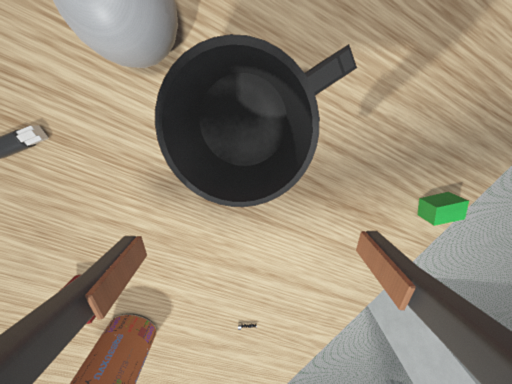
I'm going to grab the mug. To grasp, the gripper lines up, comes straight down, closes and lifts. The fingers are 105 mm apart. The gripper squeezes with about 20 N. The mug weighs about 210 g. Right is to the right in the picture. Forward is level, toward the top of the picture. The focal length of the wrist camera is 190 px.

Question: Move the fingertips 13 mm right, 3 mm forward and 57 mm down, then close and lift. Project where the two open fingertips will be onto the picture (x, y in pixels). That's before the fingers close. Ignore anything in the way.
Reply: [199, 191] and [336, 189]

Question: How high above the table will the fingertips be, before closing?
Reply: 46 mm

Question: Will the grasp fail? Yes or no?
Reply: Yes
